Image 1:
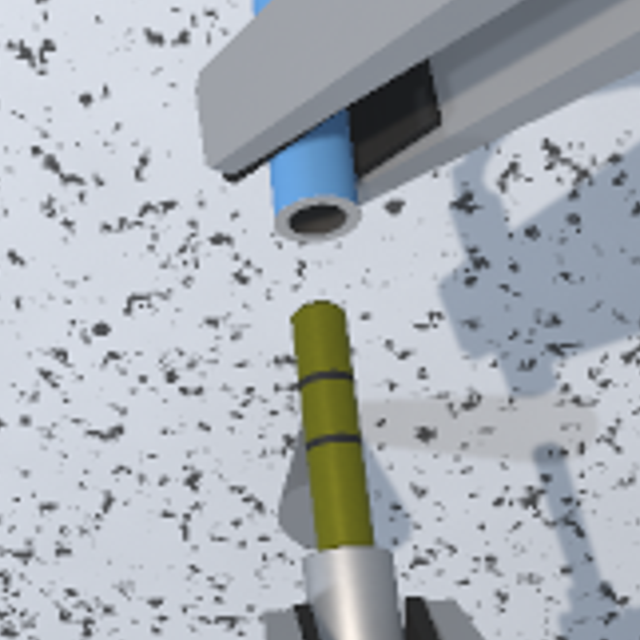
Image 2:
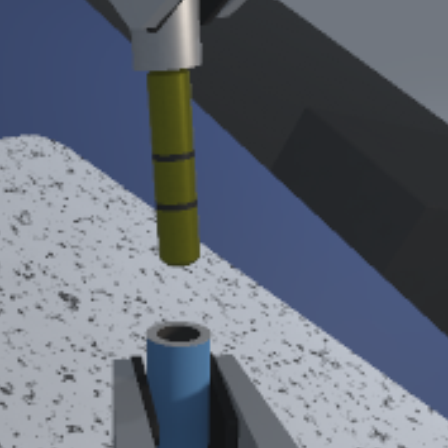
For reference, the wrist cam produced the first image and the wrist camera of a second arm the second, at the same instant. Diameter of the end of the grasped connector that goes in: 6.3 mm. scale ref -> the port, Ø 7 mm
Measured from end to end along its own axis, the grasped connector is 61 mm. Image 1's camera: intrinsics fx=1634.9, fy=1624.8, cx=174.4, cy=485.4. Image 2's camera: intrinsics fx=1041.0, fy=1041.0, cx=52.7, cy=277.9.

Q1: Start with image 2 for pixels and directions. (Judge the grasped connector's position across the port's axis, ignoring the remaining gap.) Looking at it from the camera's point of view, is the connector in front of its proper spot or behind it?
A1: behind

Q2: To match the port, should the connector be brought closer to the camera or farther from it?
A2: Closer

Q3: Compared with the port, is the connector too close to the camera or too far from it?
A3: Too far

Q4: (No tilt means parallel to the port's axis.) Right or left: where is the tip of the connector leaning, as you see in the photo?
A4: right

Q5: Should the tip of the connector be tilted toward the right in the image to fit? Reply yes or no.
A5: no

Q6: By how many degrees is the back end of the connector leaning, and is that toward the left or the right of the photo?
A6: 4°, toward the left.

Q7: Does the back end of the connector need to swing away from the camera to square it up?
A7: No

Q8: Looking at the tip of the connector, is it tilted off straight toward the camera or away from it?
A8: Toward
